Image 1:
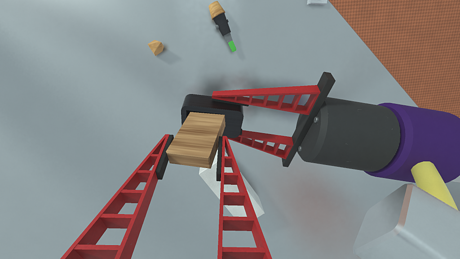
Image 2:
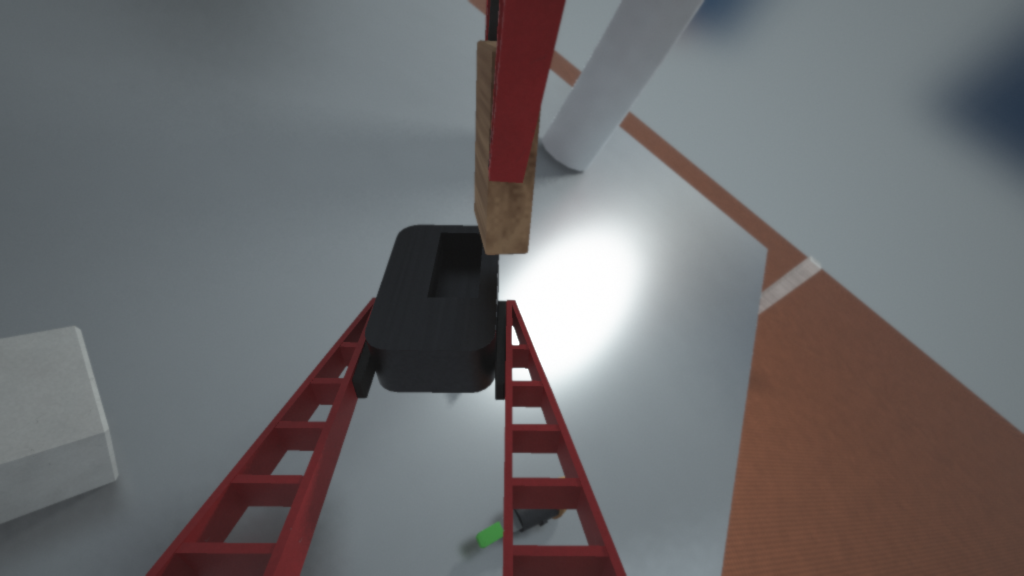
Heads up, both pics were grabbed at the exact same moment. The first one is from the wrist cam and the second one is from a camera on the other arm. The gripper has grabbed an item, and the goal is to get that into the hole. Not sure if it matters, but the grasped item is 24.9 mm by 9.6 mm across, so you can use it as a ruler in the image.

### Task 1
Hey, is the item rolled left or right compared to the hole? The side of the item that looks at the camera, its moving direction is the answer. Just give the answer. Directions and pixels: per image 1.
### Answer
left
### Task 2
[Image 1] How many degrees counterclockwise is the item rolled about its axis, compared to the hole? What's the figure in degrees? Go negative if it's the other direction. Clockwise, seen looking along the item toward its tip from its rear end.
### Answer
+10
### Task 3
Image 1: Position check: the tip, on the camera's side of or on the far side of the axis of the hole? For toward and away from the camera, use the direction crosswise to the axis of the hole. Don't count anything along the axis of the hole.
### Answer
camera's side
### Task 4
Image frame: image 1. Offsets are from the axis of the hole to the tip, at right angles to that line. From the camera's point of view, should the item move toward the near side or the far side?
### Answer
Toward the far side.
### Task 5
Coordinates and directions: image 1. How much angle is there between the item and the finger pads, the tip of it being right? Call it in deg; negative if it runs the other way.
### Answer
+11
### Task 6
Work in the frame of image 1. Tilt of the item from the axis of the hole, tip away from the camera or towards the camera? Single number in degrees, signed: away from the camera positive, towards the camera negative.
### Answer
+2
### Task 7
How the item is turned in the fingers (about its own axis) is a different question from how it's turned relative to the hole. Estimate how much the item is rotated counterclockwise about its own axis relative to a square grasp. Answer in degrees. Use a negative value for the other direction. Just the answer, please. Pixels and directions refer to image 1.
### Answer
+5
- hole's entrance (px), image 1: [204, 118]
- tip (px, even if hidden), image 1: [208, 118]
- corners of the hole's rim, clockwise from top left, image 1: [186, 110], [222, 114], [220, 126], [186, 122]
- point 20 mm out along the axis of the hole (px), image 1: [201, 136]
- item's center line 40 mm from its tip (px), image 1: [188, 159]
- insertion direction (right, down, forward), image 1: [0.01, -0.68, 0.73]
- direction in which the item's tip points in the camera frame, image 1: [0.19, -0.62, 0.76]
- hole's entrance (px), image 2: [457, 262]
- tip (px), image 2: [498, 232]
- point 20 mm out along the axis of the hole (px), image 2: [452, 198]
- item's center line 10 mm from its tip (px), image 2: [500, 193]
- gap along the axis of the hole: 12.9 mm
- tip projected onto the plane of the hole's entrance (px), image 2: [498, 272]
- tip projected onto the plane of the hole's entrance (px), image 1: [209, 107]
